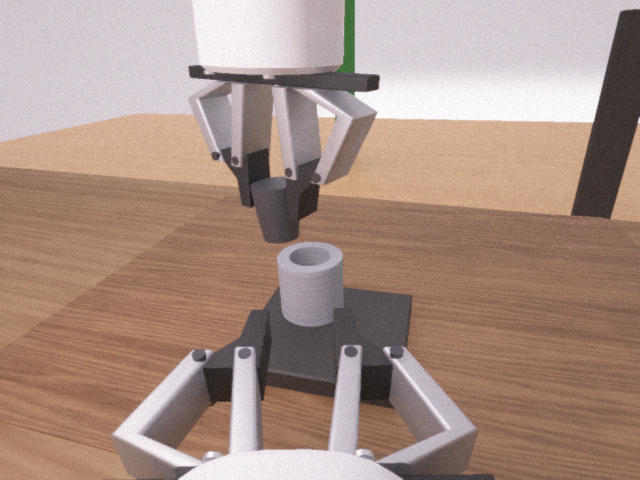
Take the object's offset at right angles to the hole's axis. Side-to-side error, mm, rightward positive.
-14.8 mm
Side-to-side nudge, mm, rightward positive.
14.8 mm
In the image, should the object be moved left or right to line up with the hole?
Right
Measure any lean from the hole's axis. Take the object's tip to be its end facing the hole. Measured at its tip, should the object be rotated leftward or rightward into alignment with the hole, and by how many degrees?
Leftward, 3°
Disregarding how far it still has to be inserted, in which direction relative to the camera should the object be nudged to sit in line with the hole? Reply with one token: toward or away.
away
